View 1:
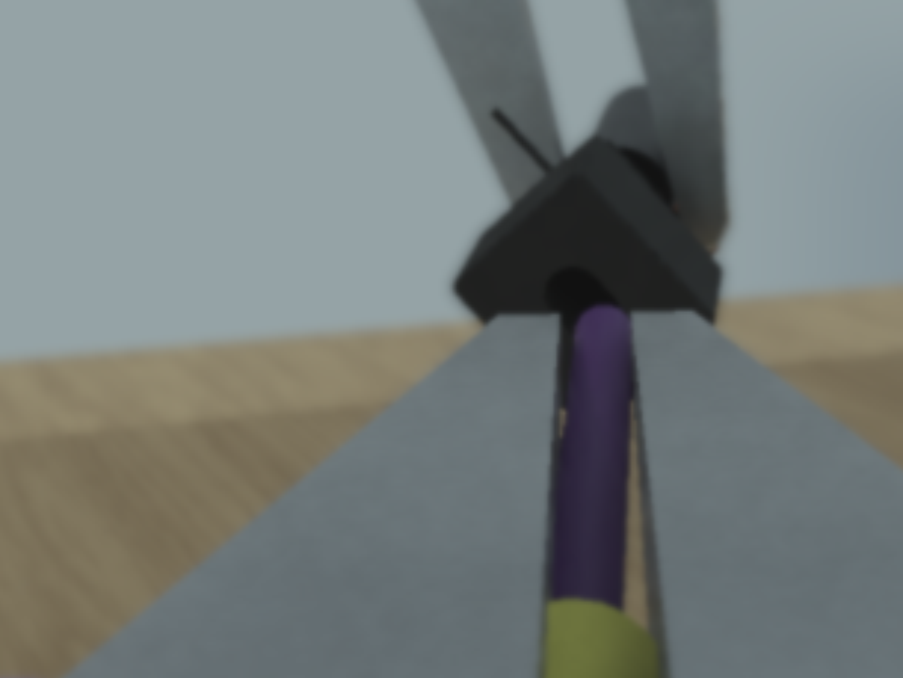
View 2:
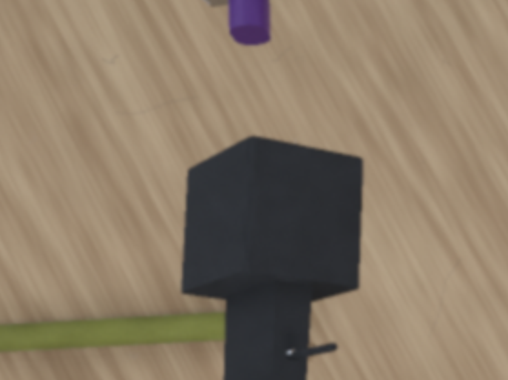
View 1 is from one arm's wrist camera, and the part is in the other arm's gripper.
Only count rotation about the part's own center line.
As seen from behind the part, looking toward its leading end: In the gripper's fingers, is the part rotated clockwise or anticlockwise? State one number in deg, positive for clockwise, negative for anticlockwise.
28
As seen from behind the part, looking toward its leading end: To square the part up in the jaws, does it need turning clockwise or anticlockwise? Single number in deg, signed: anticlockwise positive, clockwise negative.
28
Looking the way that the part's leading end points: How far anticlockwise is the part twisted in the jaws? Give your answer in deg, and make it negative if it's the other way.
-28
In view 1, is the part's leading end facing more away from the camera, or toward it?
Toward
